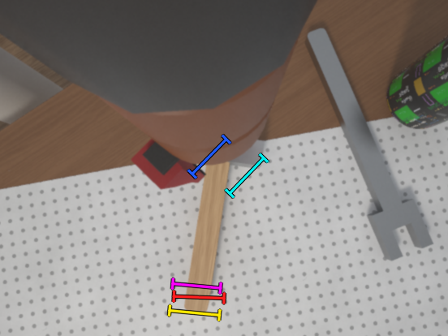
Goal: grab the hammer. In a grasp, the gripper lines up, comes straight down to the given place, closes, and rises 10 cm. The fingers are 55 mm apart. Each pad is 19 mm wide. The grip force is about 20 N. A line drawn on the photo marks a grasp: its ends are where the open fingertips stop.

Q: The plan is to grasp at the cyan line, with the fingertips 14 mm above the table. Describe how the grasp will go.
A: A finger hits the hammer on the way in.
